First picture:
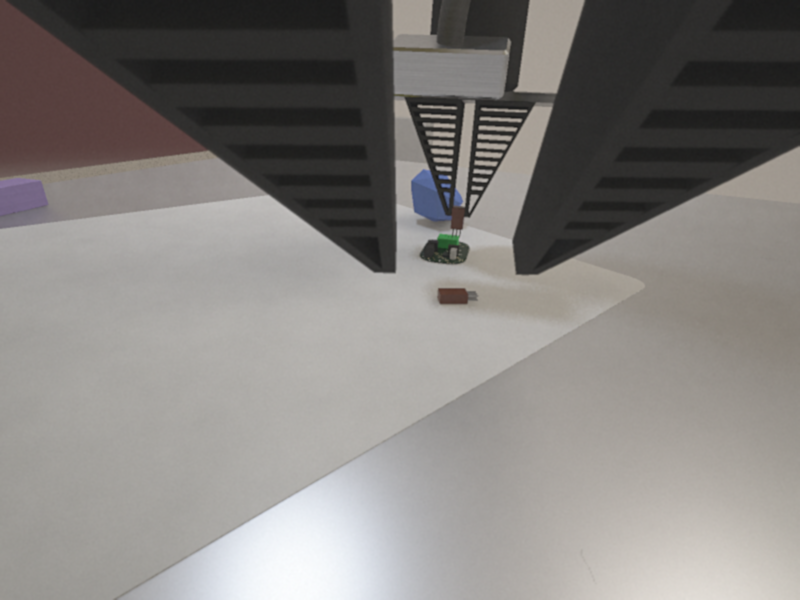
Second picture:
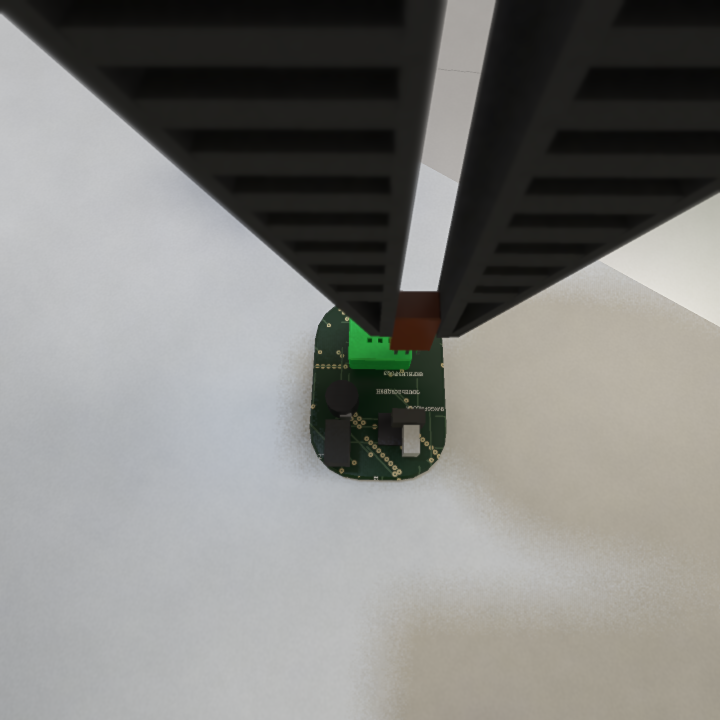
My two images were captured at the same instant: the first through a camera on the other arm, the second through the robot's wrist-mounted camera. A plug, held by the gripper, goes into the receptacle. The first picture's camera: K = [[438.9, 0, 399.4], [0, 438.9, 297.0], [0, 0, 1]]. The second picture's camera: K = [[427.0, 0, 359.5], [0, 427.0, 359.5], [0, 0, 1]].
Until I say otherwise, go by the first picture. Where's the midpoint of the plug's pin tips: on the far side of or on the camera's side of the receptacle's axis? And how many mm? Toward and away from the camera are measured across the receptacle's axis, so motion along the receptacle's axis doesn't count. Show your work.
The first picture: tip at x=456, y=236, receptacle at x=448, y=236
The second picture: tip at x=406, y=348, receptacle at x=380, y=335
Let g be the gap along the axis, d the offset away from the first picture's camera, and s the offset to the right in the first picture
s ≈ 5.6 mm
In the first picture it looks 0.6 mm out along the axis: 0.95 g + 0.3 d = 0.6
In the second picture it looks -2.4 mm out along the axis: 0.4 g + 0.9 d + 0.16 s = -2.4
Solving: g = 2.1 mm, d = -4.6 mm
Final answer: Camera's side, 4.6 mm
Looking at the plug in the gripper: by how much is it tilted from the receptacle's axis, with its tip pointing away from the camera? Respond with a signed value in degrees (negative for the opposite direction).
0
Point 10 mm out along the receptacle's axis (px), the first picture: x=449, y=223
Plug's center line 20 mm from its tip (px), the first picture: x=458, y=208
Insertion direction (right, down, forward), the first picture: [-0.03, 0.90, 0.43]
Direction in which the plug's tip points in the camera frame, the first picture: [-0.04, 0.90, 0.43]
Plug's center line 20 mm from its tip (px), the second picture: x=416, y=308
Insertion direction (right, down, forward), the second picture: [0.01, 0.35, 0.94]
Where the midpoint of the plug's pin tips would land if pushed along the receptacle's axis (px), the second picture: x=405, y=351
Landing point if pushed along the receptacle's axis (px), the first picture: x=455, y=239
